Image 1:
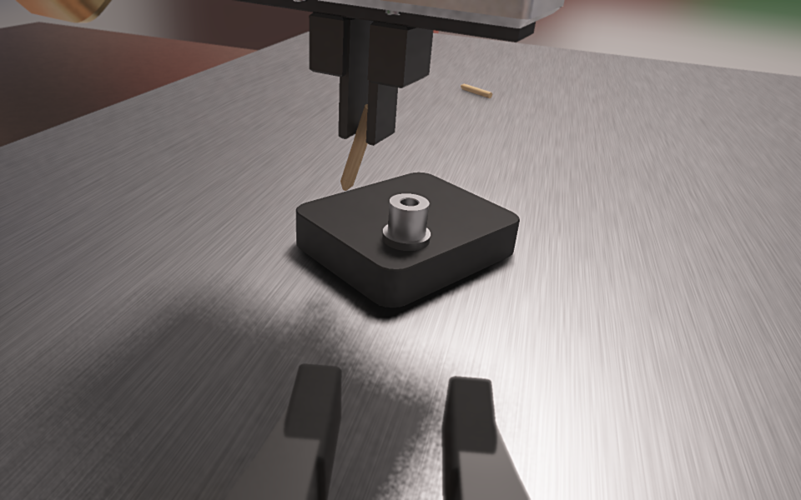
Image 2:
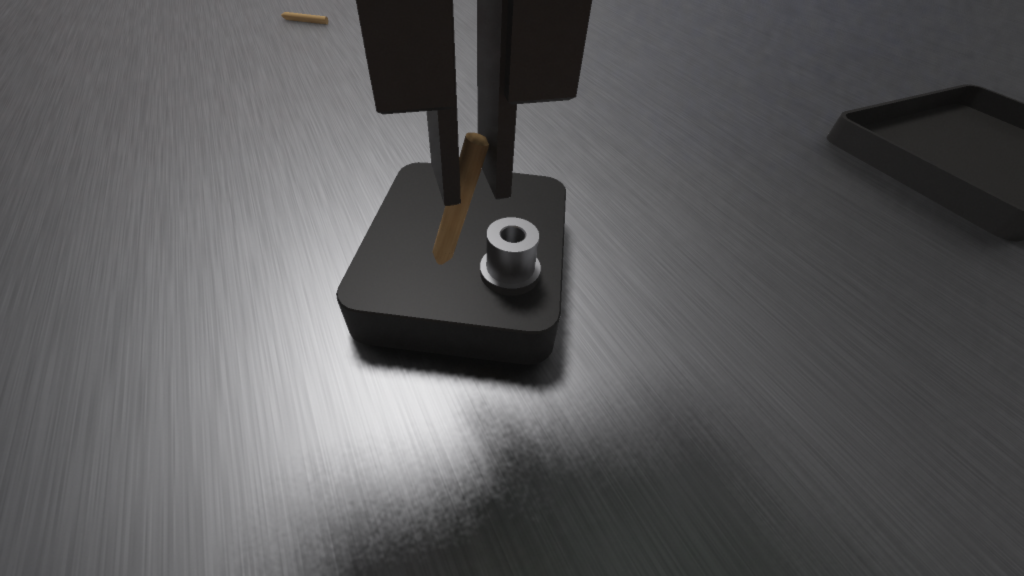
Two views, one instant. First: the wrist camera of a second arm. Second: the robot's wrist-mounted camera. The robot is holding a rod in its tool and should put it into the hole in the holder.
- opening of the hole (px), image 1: [409, 201]
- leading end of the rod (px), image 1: [344, 189]
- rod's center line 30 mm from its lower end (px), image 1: [365, 126]
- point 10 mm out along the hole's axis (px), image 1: [411, 179]
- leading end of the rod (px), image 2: [440, 262]
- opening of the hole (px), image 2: [513, 233]
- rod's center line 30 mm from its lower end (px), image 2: [468, 169]
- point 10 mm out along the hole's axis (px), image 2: [515, 208]
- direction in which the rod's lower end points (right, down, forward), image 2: [-0.34, 0.68, 0.65]
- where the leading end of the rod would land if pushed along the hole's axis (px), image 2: [440, 270]
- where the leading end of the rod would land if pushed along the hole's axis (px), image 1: [344, 196]
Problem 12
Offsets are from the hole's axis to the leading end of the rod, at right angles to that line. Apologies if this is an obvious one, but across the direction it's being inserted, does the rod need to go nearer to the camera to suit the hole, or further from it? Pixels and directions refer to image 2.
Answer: further
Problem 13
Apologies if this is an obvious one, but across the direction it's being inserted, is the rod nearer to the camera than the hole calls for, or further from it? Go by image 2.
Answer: nearer
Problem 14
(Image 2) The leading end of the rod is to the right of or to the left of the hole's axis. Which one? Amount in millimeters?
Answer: left, 22 mm
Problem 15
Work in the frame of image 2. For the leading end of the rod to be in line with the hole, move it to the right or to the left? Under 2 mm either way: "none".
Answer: right
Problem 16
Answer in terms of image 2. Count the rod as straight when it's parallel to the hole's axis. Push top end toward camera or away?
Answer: toward
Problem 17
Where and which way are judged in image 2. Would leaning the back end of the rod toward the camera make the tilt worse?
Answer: No
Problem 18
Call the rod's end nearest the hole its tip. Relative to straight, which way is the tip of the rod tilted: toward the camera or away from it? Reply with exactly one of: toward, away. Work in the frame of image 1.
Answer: away
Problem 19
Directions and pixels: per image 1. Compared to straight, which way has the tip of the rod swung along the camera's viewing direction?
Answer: Away from the camera
